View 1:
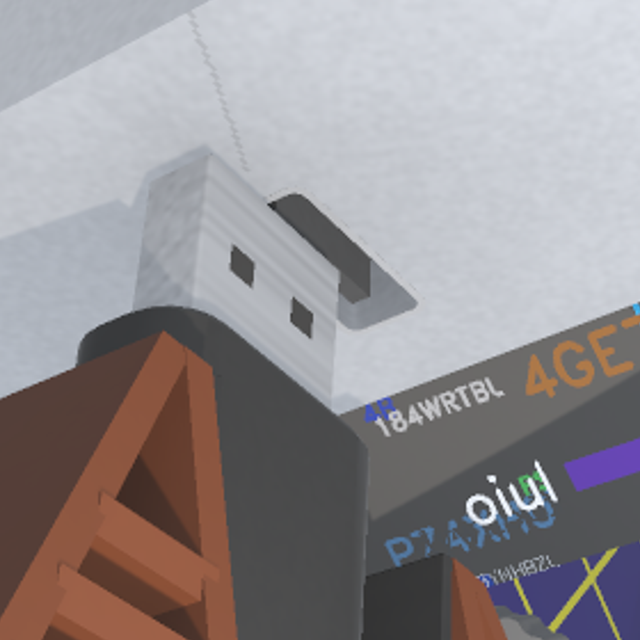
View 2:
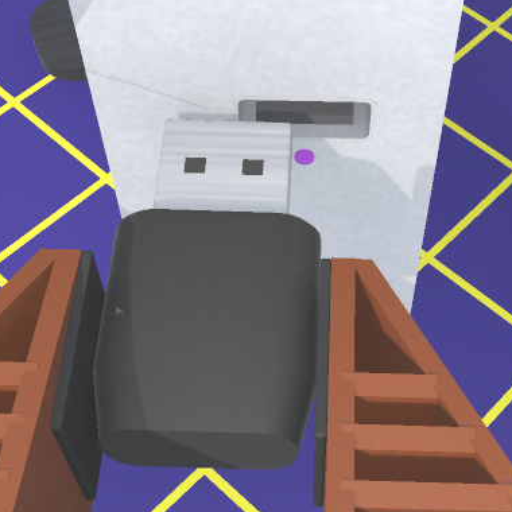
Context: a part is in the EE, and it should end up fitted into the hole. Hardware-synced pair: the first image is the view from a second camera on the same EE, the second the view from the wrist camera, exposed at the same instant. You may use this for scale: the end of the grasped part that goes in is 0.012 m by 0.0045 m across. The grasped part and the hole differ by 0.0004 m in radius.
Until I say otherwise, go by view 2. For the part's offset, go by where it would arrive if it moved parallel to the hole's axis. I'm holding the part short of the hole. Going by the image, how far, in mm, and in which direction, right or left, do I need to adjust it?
7.1 mm, right

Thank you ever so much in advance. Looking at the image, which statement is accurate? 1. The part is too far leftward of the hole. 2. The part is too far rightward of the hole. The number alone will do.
1

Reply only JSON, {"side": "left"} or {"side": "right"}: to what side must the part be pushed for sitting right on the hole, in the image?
{"side": "right"}

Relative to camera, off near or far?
Far
